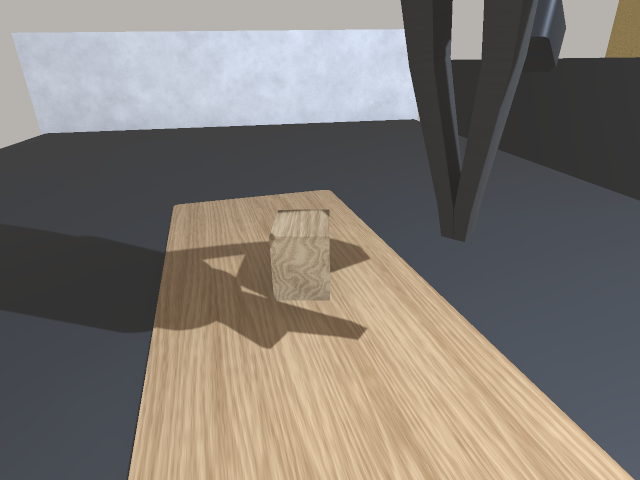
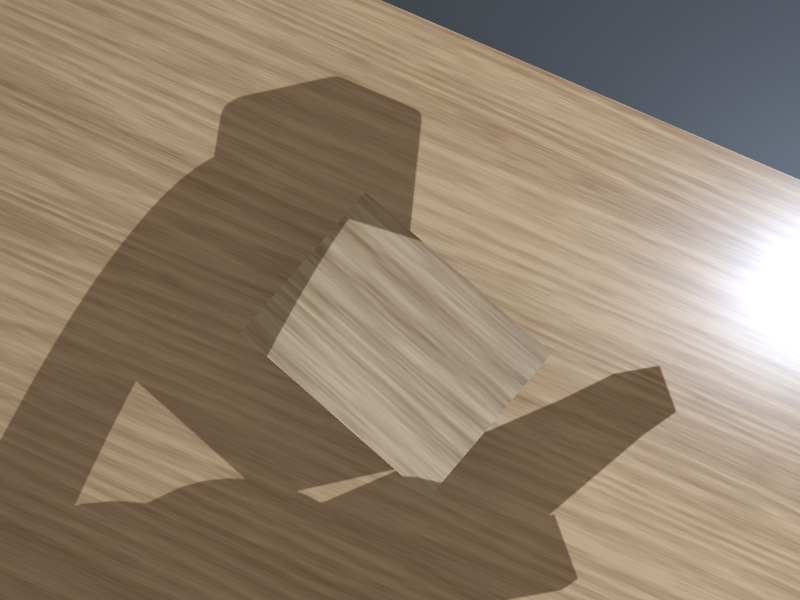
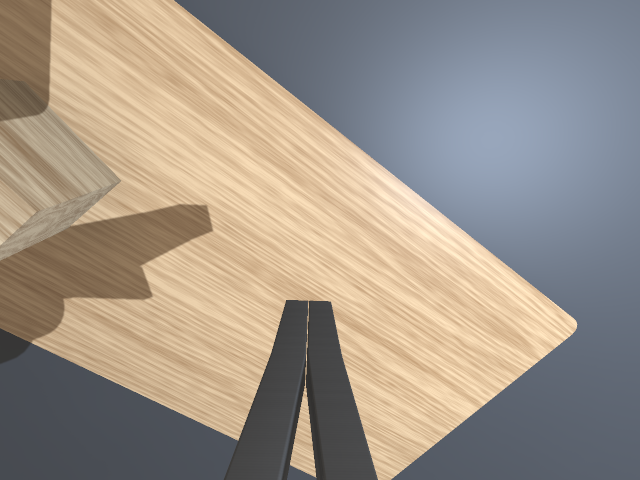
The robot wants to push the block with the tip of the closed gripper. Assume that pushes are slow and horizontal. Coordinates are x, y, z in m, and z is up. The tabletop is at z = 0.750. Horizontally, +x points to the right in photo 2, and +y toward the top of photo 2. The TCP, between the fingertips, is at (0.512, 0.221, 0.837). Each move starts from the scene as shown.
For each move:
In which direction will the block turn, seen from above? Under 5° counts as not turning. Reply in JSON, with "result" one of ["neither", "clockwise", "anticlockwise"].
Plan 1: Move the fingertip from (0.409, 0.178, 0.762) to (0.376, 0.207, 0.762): {"result": "clockwise"}
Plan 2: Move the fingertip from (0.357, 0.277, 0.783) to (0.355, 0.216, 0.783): {"result": "anticlockwise"}
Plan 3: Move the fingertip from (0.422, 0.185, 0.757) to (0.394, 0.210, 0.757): {"result": "neither"}
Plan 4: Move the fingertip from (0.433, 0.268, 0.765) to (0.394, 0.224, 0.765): {"result": "clockwise"}
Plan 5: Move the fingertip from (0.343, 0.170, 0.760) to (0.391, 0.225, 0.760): {"result": "anticlockwise"}
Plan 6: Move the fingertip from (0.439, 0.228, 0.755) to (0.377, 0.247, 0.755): {"result": "anticlockwise"}
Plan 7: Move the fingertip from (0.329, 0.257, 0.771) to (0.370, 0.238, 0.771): {"result": "clockwise"}
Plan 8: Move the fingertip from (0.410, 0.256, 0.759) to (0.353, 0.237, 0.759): {"result": "anticlockwise"}
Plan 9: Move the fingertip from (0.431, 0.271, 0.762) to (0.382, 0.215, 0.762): {"result": "clockwise"}
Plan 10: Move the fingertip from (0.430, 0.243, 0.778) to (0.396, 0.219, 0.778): {"result": "clockwise"}
